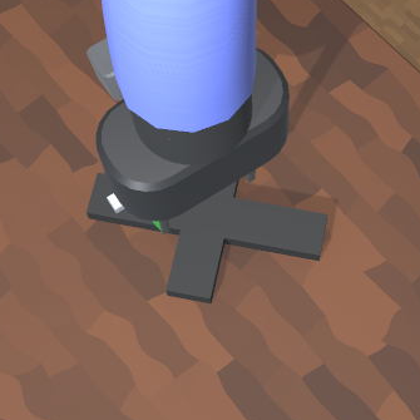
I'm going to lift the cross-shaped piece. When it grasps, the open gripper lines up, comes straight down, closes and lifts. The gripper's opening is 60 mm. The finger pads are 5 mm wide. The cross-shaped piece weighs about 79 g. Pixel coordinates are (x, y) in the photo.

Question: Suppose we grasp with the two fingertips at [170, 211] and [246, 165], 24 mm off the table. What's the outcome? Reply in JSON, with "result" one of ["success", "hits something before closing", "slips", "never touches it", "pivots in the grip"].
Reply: {"result": "never touches it"}
